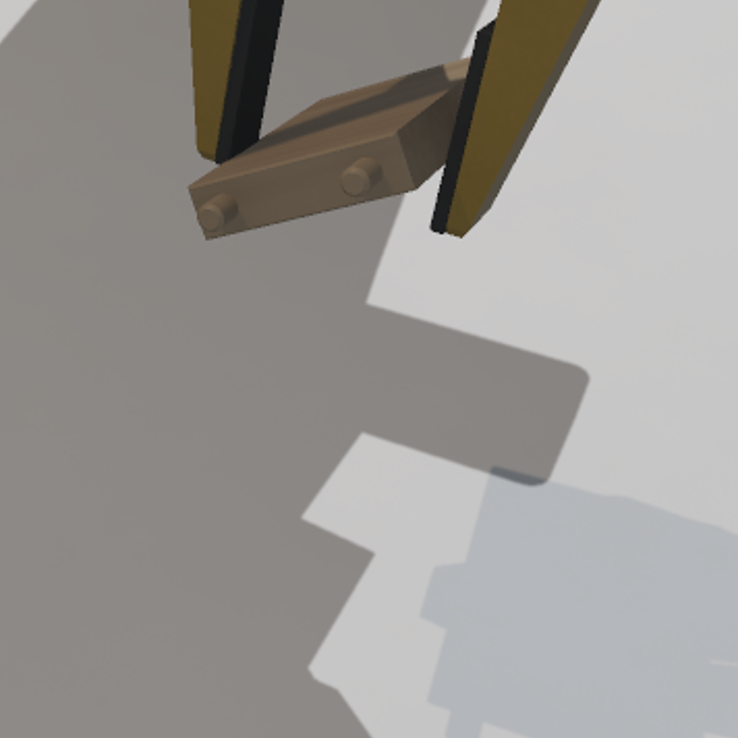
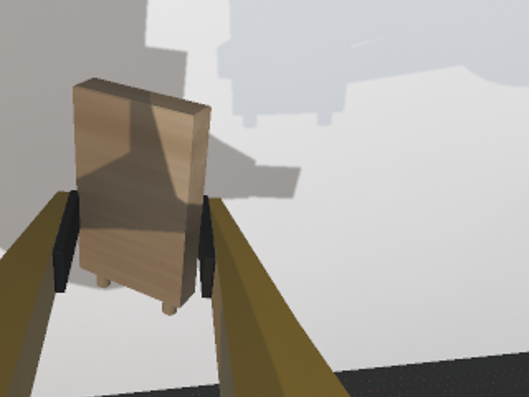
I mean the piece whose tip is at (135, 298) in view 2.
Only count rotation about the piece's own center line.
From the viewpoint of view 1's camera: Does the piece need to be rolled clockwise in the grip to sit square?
Yes
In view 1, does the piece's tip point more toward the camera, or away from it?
Toward
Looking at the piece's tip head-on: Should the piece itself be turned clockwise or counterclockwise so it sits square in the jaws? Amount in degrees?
Clockwise, 31°
